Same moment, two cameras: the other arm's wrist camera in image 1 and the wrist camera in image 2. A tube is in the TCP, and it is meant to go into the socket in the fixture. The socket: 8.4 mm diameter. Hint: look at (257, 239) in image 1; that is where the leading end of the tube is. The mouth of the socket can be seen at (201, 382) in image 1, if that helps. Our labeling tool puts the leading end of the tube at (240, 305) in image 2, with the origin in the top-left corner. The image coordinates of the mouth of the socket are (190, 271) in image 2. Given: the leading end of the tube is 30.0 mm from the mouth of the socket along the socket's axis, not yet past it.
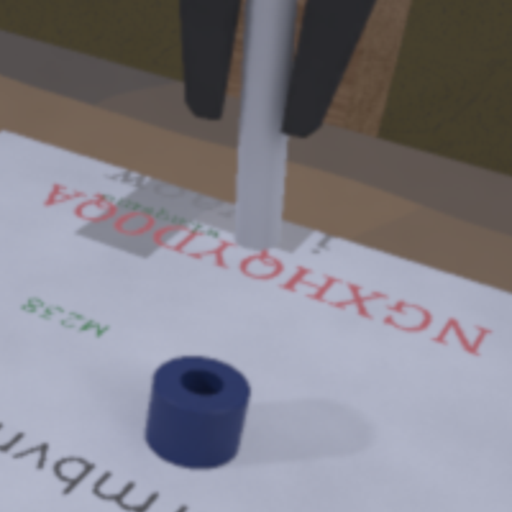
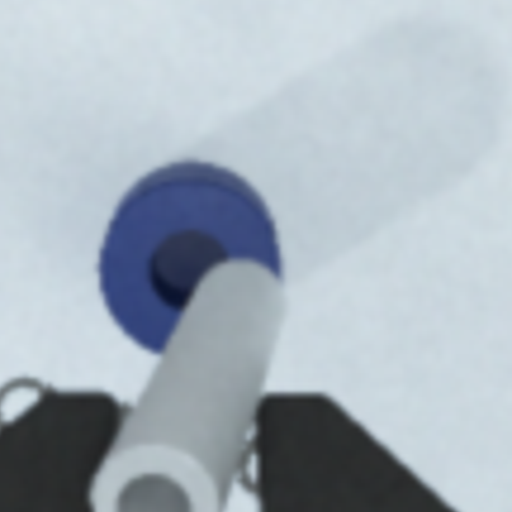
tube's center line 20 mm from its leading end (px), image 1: (263, 130)
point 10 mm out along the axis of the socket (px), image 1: (209, 337)
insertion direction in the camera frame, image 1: [-0.08, 0.81, 0.58]
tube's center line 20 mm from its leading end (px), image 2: (212, 372)
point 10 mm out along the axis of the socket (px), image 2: (188, 291)
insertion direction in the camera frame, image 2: [0.00, -0.11, 0.99]
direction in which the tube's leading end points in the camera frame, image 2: [0.11, -0.15, 0.98]
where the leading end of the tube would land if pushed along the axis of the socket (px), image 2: (237, 243)
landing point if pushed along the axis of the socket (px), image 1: (229, 380)

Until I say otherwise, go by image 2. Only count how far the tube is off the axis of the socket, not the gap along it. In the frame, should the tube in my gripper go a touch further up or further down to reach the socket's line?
down

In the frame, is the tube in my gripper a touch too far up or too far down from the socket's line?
up

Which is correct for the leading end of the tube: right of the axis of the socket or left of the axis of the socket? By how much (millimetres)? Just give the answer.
4.8 mm right

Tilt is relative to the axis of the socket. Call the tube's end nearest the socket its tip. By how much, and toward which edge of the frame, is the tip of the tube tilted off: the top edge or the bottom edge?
2° toward the top edge

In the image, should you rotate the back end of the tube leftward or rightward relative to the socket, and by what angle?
Rightward, 7°

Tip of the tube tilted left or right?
Right
